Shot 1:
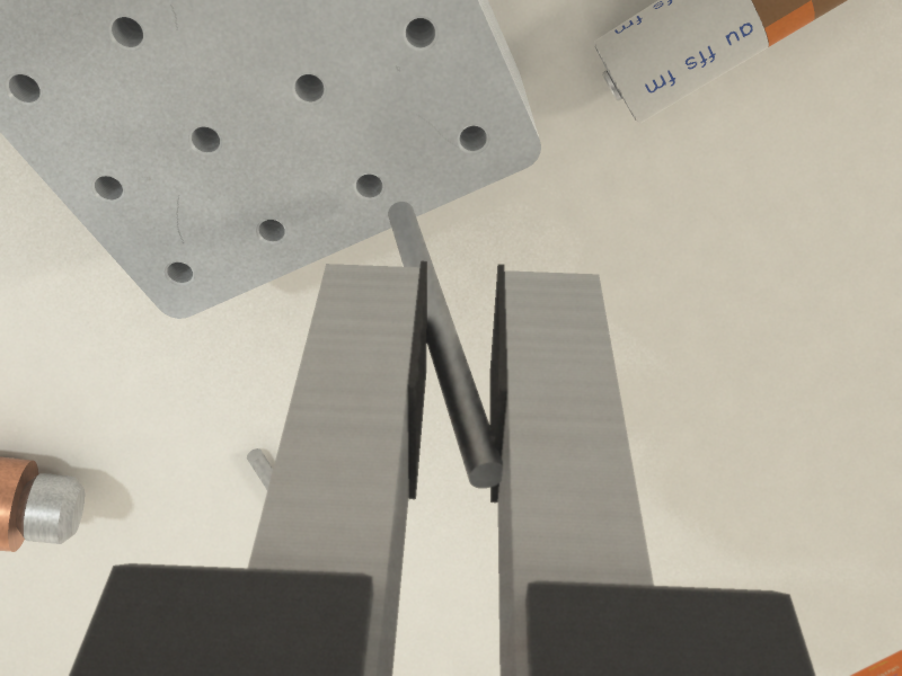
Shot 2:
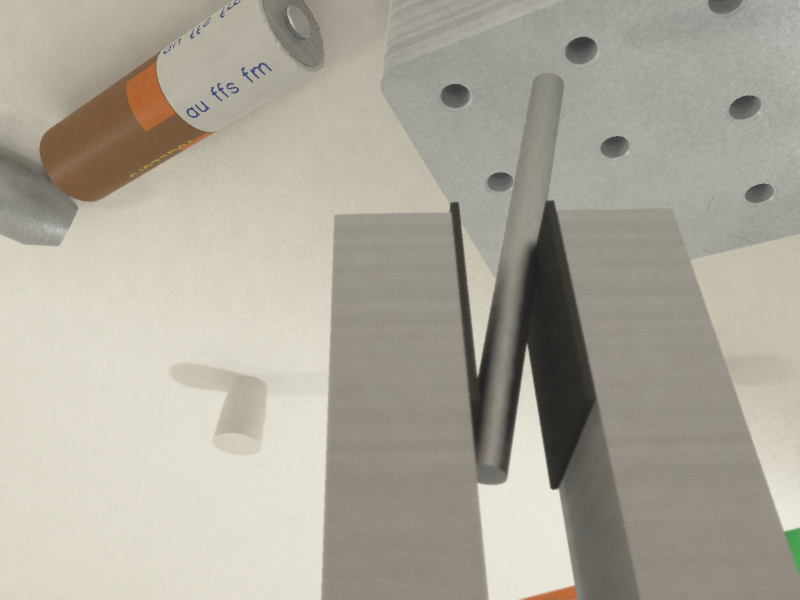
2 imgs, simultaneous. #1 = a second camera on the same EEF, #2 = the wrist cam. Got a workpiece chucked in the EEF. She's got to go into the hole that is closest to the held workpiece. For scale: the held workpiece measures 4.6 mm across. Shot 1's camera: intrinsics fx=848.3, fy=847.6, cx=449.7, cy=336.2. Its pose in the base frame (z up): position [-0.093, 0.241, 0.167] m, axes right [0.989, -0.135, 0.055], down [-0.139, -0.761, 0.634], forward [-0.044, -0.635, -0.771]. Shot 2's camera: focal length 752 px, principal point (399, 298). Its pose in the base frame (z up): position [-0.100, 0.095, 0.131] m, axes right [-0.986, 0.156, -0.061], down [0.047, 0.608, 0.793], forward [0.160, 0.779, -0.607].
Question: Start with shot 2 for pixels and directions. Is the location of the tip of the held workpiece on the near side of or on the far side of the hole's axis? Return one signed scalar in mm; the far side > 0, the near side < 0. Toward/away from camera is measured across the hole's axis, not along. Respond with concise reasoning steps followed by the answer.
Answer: Shot 2: leading end at (547, 86), hole at (581, 52)
Shot 1: leading end at (400, 213), hole at (369, 187)
Let g be the gap along the axis, d the offset away from shot 2's camera, and s the offset to the right in shot 2
s ≈ -5.4 mm
In shot 2 it looks 3.6 mm out along the axis: 0.58 g + 0.82 d + 0.03 s = 3.6
In shot 1 it looks 4.1 mm out along the axis: 0.49 g - 0.82 d + 0.29 s = 4.1
Solving: g = 8.8 mm, d = -1.6 mm
Final answer: -1.6
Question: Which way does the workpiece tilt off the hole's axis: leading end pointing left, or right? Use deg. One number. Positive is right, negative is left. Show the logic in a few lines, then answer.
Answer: Leading end at (547, 86)
50 mm back along its center line: (500, 374)
If it were straight, that would be at (576, 382)
The difference has a component of 73.4 px left
At about 9.61 px/mm, that's 73.4 / 9.61 = 7.6 mm
Its back end leans asin(7.6 / 50) = 9° that way, so its leading end points right
Final answer: 9
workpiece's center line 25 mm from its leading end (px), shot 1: (428, 296)
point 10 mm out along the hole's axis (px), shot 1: (368, 216)
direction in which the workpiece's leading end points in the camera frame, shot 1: [-0.21, -0.62, 0.75]
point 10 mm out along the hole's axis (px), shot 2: (587, 93)
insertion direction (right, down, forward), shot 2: [0.06, -0.79, 0.61]
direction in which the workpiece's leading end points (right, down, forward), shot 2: [0.22, -0.78, 0.59]
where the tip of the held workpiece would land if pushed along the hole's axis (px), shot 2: (544, 50)
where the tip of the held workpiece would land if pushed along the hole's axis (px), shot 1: (400, 187)
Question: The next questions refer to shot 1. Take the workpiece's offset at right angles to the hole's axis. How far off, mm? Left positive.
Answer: -5.6 mm
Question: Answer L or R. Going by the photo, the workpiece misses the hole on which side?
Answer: R
